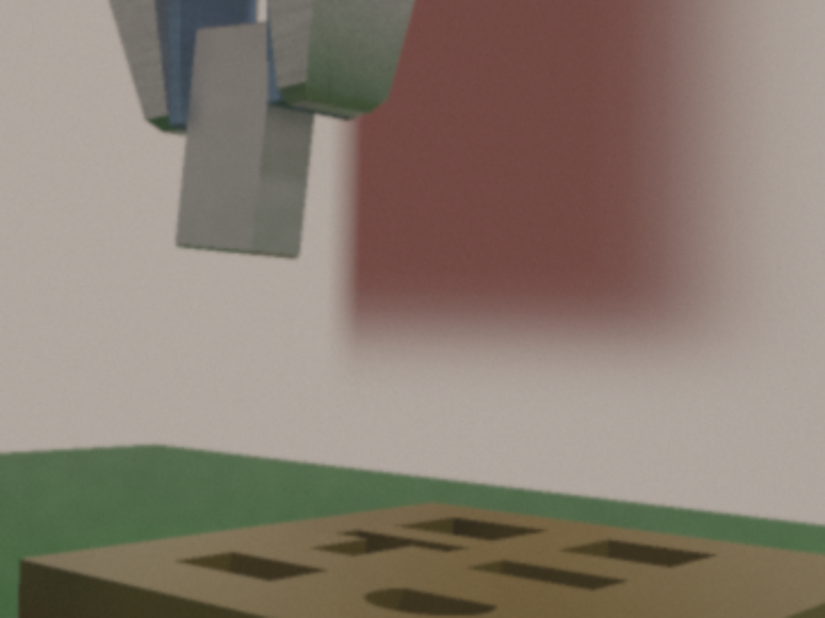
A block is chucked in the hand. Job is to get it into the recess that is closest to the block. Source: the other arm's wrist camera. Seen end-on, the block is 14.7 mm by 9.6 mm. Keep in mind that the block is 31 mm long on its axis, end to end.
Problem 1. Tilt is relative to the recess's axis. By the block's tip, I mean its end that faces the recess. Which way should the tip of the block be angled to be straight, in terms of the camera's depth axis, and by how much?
Toward the camera, 3°
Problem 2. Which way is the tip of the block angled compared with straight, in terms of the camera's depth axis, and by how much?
Away from the camera, 3°
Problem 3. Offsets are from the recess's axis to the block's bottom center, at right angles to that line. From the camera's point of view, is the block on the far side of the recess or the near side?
The near side
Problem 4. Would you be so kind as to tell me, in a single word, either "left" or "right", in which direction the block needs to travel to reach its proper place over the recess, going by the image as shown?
right
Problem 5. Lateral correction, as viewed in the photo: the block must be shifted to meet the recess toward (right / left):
Right
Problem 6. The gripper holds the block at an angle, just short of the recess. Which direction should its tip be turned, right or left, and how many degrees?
Right, 5 degrees
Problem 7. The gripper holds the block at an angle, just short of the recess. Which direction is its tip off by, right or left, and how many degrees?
Left, 5 degrees
